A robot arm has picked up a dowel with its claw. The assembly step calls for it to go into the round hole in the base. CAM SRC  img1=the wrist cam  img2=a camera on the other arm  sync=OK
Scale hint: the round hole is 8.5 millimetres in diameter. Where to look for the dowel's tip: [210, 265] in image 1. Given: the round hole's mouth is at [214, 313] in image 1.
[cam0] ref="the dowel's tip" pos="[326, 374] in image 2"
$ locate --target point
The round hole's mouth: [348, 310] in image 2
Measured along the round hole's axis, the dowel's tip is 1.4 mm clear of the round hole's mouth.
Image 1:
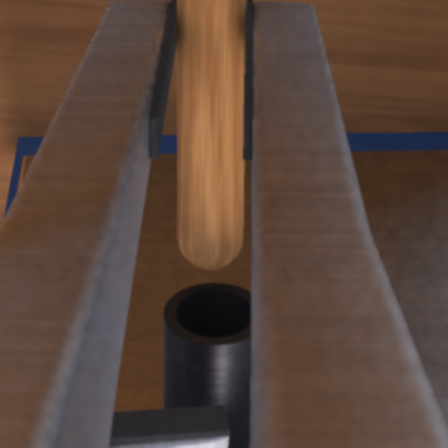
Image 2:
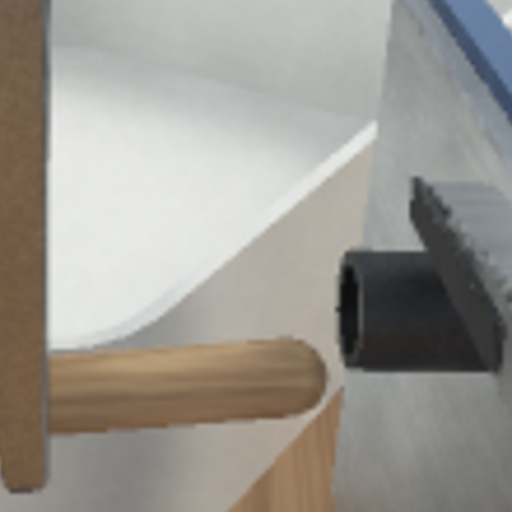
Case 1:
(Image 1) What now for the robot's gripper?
Swing the dowel's tail end 6° closer to the camera, pivoting on its tip. Shift the dowel 0.6 mm right and 6.8 mm closer to the camera. Then slide it straight in.
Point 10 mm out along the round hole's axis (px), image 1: [215, 233]
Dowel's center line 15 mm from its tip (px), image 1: [210, 141]
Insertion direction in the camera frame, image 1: [-0.02, 0.92, 0.38]
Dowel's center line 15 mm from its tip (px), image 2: [166, 386]
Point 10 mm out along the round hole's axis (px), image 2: [240, 308]
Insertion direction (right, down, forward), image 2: [1.00, 0.02, 0.06]
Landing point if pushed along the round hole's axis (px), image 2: [341, 374]
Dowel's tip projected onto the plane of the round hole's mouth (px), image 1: [210, 276]
